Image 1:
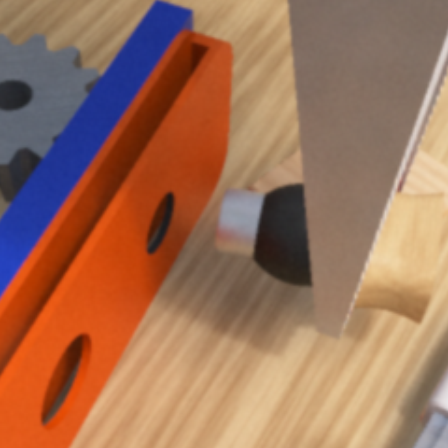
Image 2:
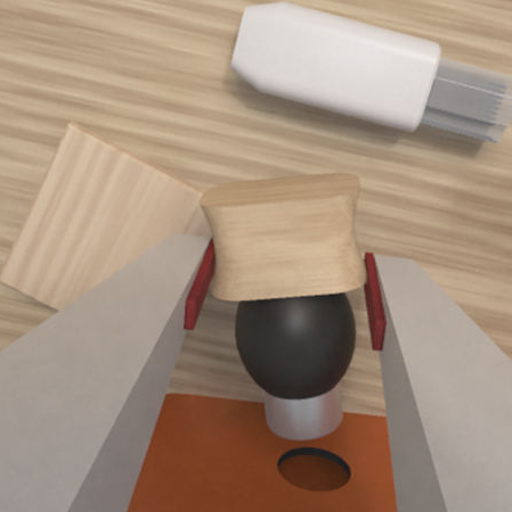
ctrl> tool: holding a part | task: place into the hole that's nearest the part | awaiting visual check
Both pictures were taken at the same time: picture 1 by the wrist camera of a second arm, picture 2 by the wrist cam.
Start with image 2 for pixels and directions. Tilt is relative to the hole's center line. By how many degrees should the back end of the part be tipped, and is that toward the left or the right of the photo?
11.4°, toward the right.
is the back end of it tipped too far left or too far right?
left
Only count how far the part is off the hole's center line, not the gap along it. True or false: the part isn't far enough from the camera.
True
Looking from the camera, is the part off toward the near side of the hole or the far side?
Near side
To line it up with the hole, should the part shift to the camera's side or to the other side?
the other side
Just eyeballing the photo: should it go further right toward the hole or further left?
It should go further right.
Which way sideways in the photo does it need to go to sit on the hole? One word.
right
